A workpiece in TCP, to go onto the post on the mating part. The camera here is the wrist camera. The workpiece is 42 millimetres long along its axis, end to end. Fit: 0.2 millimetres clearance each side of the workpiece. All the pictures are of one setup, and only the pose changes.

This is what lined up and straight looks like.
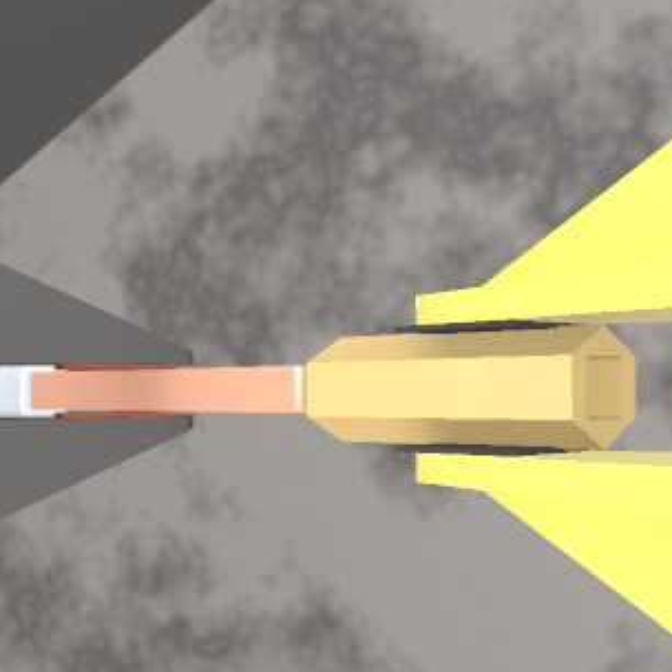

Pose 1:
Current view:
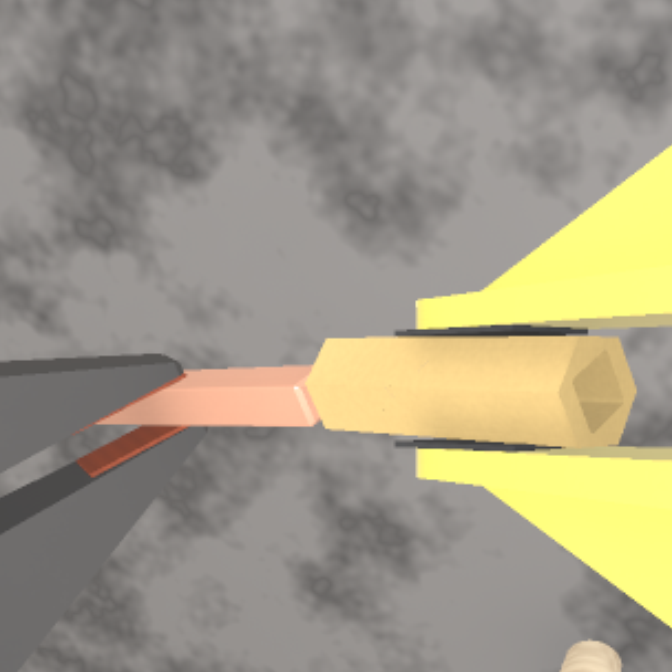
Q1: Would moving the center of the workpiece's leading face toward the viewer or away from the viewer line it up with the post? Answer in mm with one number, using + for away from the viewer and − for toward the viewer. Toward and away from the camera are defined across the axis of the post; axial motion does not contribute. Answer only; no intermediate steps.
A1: 1
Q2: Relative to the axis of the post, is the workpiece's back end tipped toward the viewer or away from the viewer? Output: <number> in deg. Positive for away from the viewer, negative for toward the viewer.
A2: -4
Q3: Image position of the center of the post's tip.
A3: [320, 395]
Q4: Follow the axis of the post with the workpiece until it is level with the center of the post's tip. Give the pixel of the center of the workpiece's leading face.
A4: [315, 383]
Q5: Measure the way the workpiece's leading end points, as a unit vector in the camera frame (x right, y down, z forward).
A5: [-0.72, 0.01, 0.69]

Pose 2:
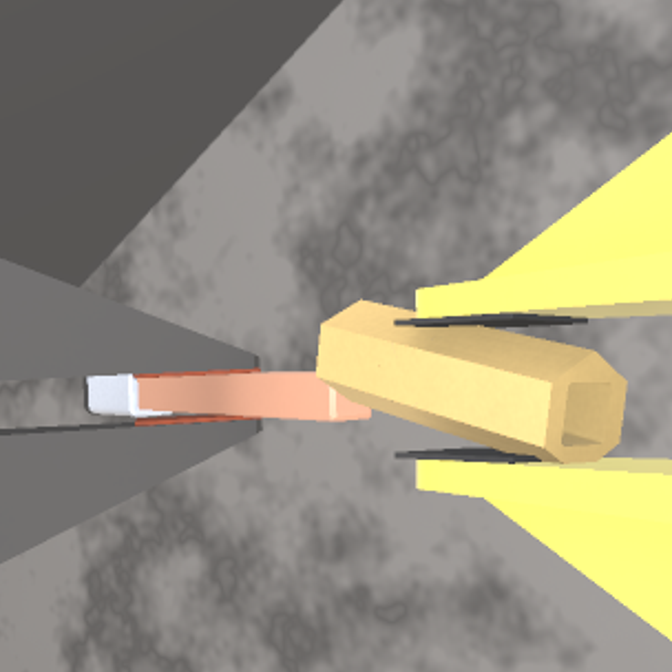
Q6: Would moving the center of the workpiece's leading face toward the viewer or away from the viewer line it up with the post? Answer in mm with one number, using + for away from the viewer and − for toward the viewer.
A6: 1
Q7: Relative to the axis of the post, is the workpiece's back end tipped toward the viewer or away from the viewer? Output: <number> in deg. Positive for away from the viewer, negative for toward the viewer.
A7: 6
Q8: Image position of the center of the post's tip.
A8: [352, 396]
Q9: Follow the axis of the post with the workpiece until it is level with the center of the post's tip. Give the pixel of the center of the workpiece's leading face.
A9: [349, 350]
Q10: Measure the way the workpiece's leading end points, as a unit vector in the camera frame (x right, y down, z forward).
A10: [-0.66, -0.14, 0.74]
